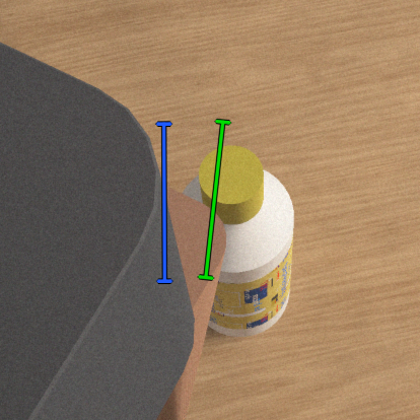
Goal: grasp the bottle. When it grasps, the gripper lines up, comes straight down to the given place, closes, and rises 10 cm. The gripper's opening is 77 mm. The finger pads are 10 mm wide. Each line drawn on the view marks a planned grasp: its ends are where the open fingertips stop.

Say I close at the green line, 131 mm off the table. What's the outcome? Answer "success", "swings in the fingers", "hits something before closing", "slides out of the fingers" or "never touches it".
success
